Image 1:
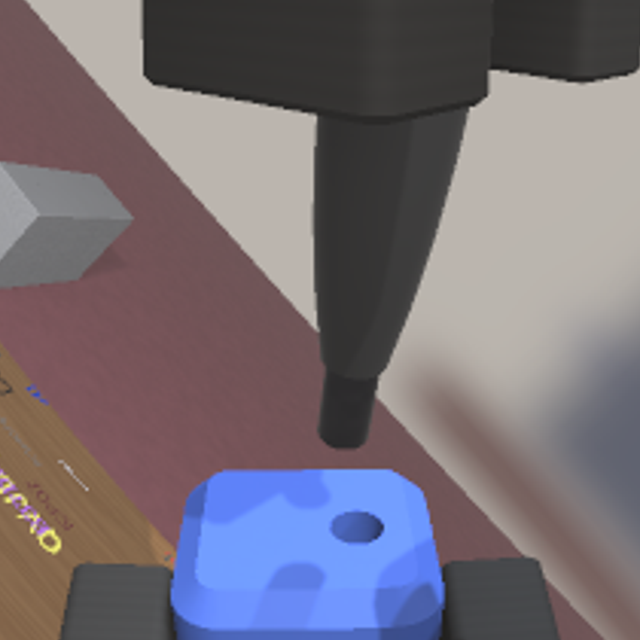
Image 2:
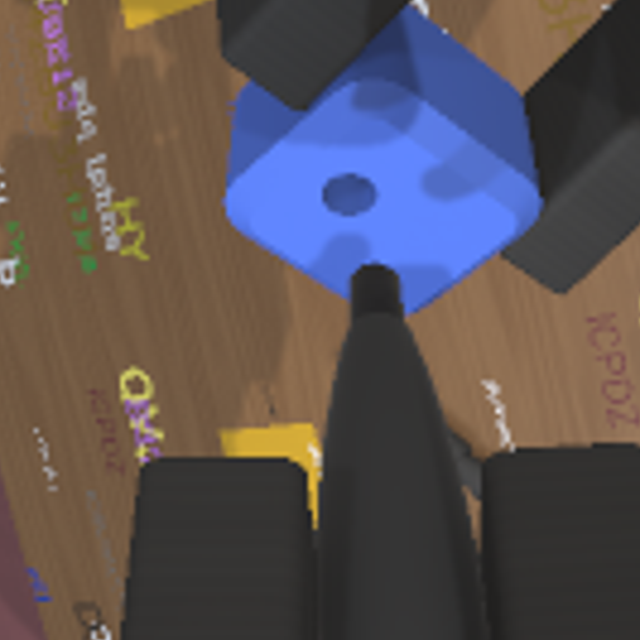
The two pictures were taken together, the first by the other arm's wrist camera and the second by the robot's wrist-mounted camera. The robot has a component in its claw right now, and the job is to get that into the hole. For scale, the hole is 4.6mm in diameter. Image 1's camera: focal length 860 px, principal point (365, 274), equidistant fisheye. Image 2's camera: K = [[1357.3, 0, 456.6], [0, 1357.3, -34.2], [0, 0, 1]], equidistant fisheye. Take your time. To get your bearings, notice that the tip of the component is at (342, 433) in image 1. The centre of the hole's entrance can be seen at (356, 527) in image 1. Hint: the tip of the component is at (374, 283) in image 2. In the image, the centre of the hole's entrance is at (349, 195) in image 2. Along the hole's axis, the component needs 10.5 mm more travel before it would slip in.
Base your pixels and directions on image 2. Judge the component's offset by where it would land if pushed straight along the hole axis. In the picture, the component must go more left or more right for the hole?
More left
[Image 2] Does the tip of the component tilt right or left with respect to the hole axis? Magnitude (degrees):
left, 1°
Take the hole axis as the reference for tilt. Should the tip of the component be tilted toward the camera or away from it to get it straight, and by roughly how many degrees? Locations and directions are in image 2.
Toward the camera, 10°
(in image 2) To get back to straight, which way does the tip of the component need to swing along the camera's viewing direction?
Toward the camera
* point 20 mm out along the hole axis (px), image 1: (361, 316)
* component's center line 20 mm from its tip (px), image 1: (378, 201)
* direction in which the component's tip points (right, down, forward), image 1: [-0.13, 0.86, 0.50]
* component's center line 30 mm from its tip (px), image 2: (397, 566)
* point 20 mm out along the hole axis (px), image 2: (350, 375)
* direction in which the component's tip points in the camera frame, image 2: [-0.09, -0.36, 0.93]
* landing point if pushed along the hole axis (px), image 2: (372, 194)
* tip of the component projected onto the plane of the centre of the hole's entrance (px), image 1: (341, 537)
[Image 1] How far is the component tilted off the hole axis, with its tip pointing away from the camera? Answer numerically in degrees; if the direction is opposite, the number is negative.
+8
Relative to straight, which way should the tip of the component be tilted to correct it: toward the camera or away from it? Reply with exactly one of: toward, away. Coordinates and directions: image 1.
toward
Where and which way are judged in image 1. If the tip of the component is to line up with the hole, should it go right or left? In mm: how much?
right, 1.3 mm
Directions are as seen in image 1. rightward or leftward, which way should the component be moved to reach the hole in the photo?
rightward
